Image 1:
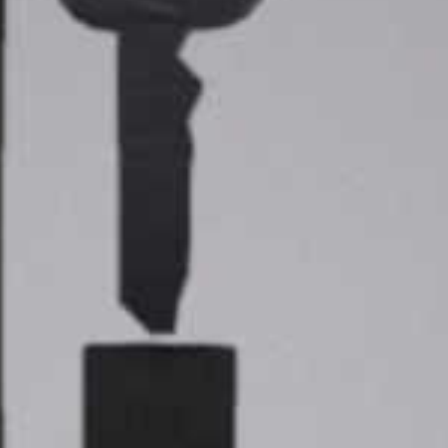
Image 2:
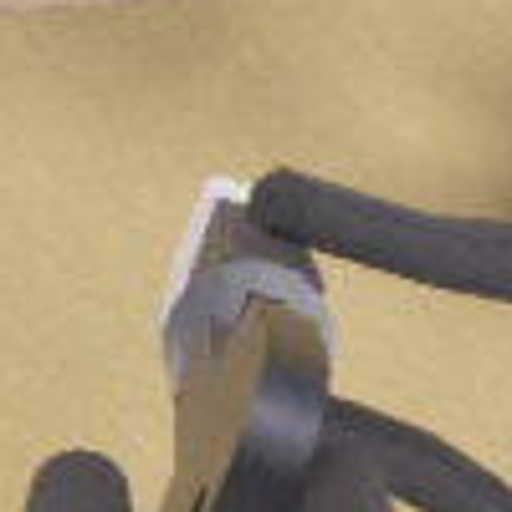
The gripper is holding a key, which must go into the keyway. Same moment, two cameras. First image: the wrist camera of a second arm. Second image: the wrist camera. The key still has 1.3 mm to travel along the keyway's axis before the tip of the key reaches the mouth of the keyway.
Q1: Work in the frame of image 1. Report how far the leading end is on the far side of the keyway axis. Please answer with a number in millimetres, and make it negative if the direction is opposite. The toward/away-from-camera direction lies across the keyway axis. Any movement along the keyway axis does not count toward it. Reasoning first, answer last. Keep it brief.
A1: Image 1: leading end at (162, 334), keyway at (159, 346)
Image 2: leading end at (210, 332), keyway at (248, 346)
Let g be the gap along the axis, d the offset away from image 1's camera, and s the offset to the right in image 1
s ≈ 0.3 mm
In image 1 it looks 1.1 mm out along the axis: 1.0 g - 0.04 d = 1.1
In image 2 it looks -2.8 mm across the axis (right is positive): -0.85 d + 0.53 s = -2.8
Solving: g = 1.2 mm, d = 3.5 mm
So: 3.5

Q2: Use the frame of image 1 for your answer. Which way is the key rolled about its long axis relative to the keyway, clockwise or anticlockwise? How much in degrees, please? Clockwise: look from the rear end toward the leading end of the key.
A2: clockwise, 2 degrees
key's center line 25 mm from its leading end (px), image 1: (161, 73)
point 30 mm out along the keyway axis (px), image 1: (162, 19)
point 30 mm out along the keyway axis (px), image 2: (270, 451)
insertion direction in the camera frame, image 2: [-0.01, -0.31, 0.95]
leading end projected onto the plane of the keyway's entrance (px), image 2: (210, 329)
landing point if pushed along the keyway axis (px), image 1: (162, 347)
